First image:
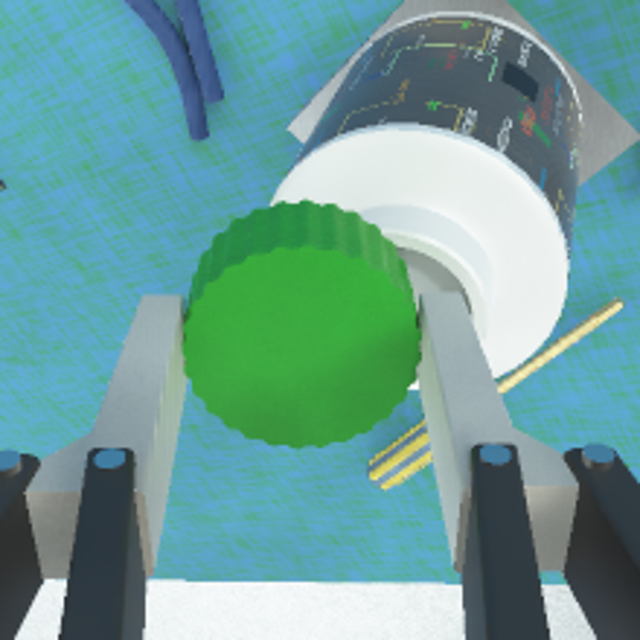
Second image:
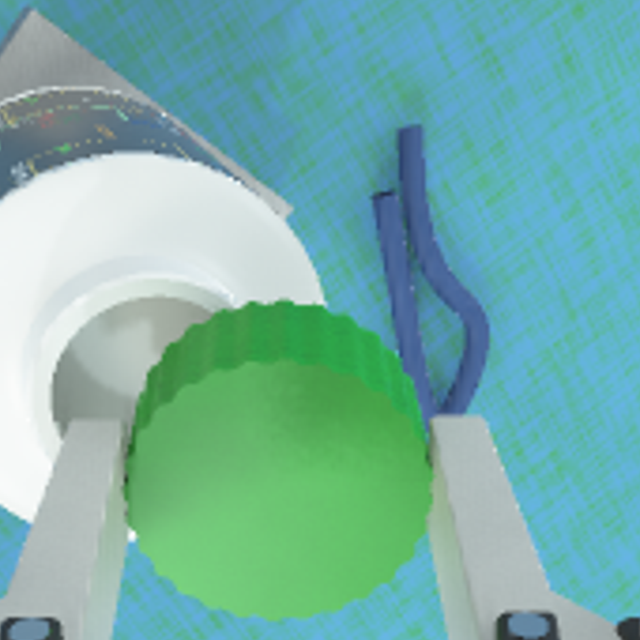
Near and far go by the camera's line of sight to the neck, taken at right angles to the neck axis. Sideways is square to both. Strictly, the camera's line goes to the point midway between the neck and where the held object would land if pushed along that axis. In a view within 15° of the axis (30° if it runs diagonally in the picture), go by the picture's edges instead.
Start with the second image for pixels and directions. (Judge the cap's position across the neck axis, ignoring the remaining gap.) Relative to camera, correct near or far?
Near

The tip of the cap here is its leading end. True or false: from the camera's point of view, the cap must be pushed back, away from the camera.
False

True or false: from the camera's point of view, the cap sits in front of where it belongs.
False

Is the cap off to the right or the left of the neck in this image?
The right

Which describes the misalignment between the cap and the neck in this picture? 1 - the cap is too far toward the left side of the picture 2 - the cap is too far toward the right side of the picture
2

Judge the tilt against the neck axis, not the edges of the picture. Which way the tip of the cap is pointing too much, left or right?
It points too much to the right.

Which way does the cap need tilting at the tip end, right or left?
Left
